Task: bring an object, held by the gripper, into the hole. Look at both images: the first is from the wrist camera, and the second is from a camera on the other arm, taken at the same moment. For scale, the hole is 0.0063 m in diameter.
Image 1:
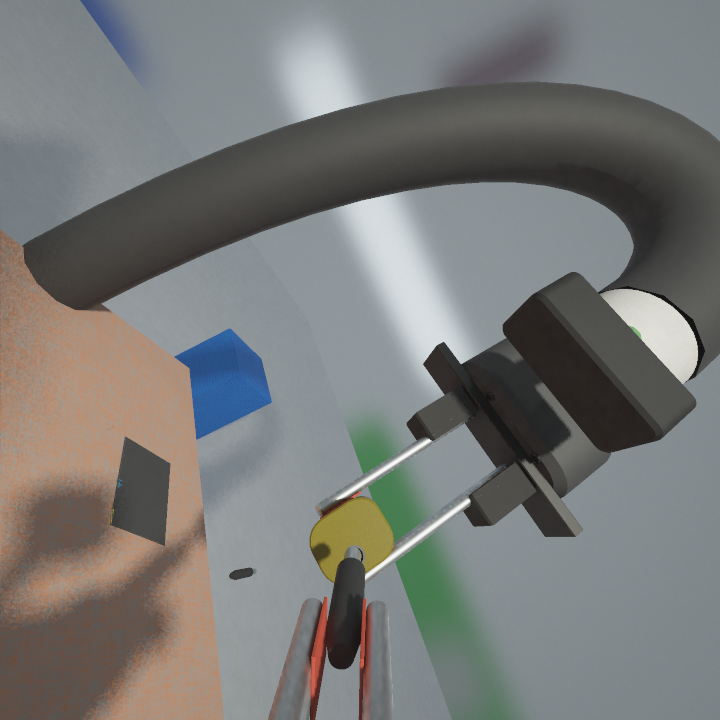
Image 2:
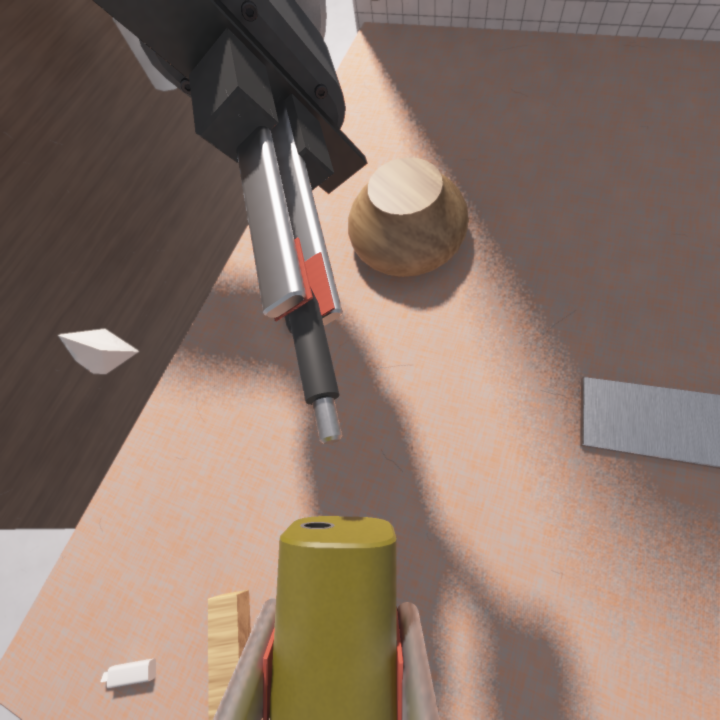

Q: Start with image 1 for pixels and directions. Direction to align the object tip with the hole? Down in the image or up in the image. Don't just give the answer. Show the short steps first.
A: Leading end at (353, 554), hole at (354, 556)
Gap along the axis ≈ 19.1 mm
Pushed straight in, it lands at (354, 546)
Its miss has a component of 10.1 px up in the image
Scale that way ≈ 2.97 px/mm
Offset = 10.1 / 2.97 = 3.4 mm
Answer: Down

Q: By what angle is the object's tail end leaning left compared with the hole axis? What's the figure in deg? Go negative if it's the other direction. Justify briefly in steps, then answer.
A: Leading end at (353, 554)
30 mm back along its center line: (346, 612)
If it were straight, that would be at (348, 571)
The difference has a component of 2.3 px left
At about 3.95 px/mm, that's 2.3 / 3.95 = 0.6 mm
Its tail end leans asin(0.6 / 30) = 1° that way, so its leading end points right
Answer: +1

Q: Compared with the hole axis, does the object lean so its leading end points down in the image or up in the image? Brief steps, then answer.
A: Leading end at (353, 554)
30 mm back along its center line: (346, 612)
If it were straight, that would be at (348, 571)
The difference has a component of 41.6 px down in the image
At about 4.48 px/mm, that's 41.6 / 4.48 = 9.3 mm
Its tail end leans asin(9.3 / 30) = 18° that way, so its leading end points up in the image
Answer: Up
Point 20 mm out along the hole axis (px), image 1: (352, 566)
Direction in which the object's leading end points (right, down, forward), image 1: [0.04, 0.00, 1.00]
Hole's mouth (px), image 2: (317, 525)
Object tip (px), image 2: (331, 441)
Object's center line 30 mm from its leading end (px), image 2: (308, 331)
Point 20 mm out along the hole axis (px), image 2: (320, 437)
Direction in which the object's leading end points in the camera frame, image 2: [0.23, 0.90, -0.37]
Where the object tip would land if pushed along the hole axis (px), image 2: (329, 527)

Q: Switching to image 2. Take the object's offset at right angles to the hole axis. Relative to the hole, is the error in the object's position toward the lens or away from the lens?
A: Toward the lens

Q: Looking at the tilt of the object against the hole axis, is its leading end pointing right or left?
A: Right

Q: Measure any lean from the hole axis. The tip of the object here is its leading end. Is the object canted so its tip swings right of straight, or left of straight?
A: Right
